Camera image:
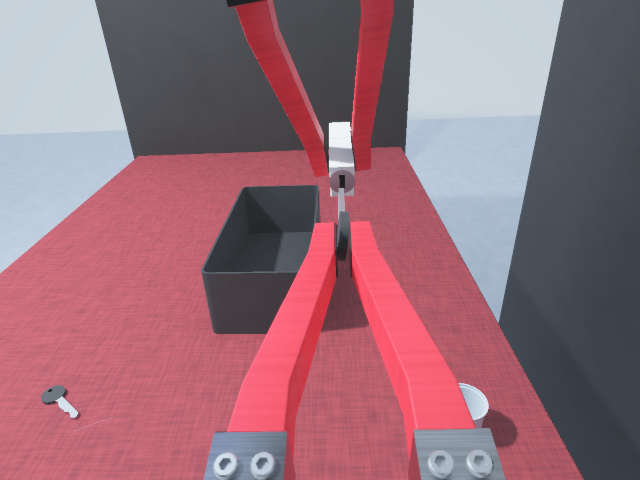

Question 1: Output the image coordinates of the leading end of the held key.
(340, 191)

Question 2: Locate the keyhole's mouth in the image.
(342, 181)

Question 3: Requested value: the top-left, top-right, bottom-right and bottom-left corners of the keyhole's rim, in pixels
(339, 175), (344, 174), (345, 188), (339, 188)

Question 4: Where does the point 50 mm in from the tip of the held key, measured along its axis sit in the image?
(342, 243)

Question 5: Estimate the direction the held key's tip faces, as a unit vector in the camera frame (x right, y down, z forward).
[0.03, -0.52, 0.85]

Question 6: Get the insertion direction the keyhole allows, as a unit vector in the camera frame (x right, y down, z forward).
[0.02, -0.59, 0.81]

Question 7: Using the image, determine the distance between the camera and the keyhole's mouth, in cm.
22.7 cm

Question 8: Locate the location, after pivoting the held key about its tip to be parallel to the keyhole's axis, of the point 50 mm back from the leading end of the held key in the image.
(343, 252)

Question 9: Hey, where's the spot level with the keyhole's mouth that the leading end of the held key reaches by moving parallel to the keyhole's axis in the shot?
(340, 182)

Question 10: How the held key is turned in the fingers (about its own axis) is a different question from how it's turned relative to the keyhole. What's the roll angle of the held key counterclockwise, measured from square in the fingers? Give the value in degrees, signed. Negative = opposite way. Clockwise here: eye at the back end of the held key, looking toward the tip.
-7

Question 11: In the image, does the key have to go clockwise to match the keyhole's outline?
No.

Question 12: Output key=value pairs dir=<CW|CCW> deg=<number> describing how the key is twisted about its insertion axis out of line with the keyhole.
dir=CW deg=7

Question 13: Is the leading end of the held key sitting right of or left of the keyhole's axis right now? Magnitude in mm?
left, 0.9 mm

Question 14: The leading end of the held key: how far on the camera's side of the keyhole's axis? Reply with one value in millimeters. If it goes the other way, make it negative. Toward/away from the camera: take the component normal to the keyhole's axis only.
-0.3

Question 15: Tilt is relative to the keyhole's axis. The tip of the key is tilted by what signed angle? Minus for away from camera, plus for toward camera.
-5°

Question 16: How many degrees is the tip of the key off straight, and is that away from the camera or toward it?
5°, away from the camera
